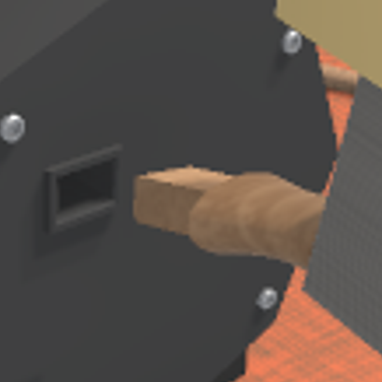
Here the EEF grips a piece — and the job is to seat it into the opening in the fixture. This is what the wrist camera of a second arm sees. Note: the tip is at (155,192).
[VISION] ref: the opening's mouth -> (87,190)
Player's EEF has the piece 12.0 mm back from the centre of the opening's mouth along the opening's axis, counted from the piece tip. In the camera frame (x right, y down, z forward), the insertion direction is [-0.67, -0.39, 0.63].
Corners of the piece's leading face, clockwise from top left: (134,176), (177,169), (176,206), (133,215)
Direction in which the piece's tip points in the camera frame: [-0.72, -0.19, 0.67]
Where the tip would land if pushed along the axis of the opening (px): (108,165)
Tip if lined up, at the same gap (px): (134,217)
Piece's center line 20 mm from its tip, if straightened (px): (241,240)

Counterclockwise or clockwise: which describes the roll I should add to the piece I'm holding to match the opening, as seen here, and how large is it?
Counterclockwise, 10°.

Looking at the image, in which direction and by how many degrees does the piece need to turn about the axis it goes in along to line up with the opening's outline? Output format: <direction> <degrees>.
counterclockwise 10

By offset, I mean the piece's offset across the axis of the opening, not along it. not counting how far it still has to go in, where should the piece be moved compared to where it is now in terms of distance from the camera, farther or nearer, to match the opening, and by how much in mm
nearer, 1.5 mm

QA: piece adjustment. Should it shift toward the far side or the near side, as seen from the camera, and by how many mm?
Near side, 1.5 mm

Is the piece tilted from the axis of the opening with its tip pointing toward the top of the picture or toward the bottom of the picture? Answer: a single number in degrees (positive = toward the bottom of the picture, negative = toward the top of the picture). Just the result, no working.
+11

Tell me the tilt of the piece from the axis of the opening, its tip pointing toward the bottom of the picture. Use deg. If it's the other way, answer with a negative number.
+11
